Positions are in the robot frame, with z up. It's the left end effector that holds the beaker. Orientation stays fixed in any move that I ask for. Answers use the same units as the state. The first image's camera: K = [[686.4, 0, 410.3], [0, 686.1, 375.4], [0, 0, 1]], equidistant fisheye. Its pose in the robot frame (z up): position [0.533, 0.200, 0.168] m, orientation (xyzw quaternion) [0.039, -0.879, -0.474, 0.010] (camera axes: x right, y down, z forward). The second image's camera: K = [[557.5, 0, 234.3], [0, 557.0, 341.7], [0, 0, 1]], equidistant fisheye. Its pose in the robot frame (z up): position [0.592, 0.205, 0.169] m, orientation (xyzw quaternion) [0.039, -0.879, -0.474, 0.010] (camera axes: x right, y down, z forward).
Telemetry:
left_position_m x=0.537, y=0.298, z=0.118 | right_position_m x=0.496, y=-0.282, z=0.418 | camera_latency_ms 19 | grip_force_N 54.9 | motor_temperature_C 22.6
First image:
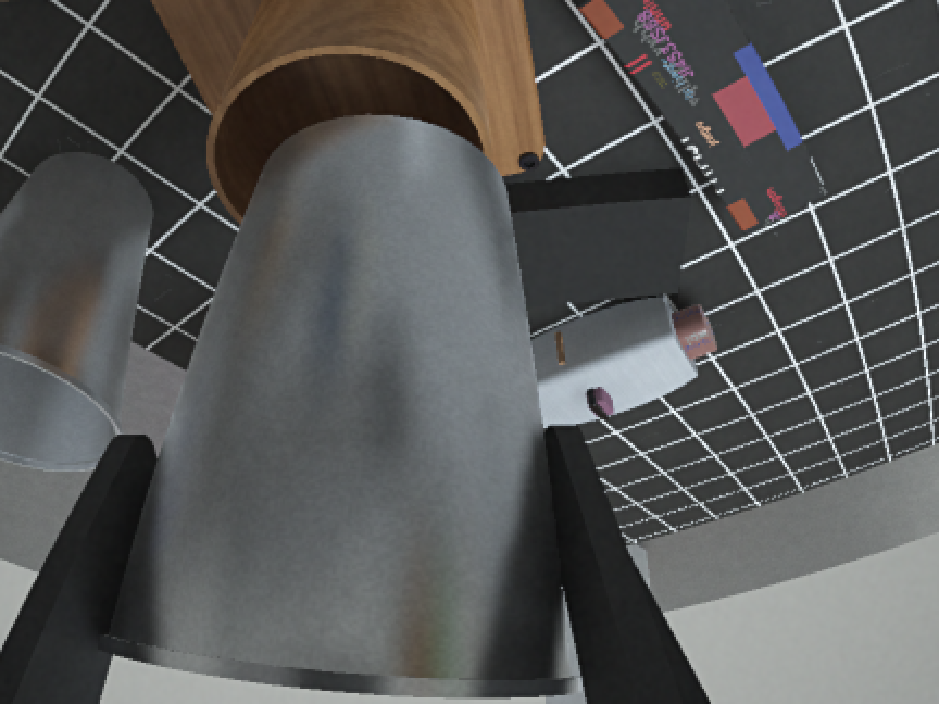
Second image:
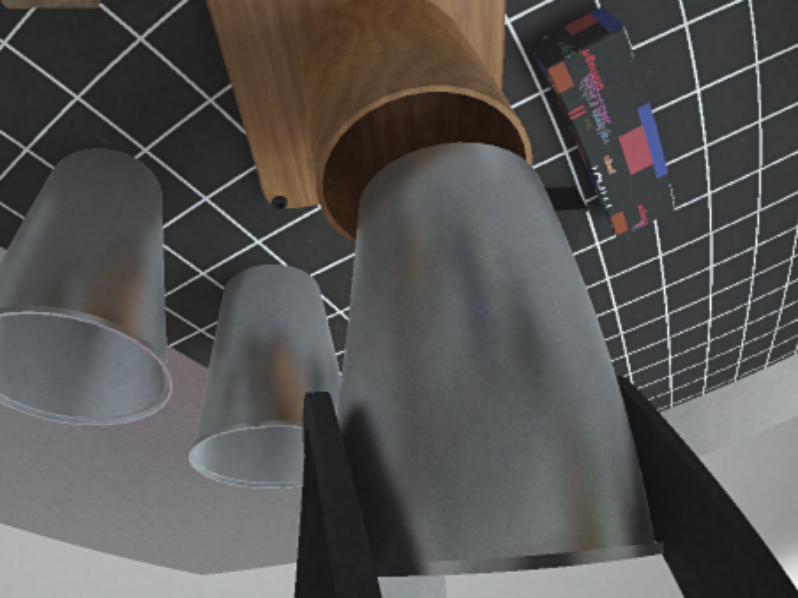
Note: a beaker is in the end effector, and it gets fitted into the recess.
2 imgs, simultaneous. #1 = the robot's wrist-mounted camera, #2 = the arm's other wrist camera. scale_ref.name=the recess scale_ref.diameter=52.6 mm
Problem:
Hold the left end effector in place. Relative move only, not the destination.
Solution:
x=0.000, y=0.000, z=0.000

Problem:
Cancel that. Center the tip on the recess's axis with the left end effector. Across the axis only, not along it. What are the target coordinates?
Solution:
x=0.544, y=0.294, z=0.118
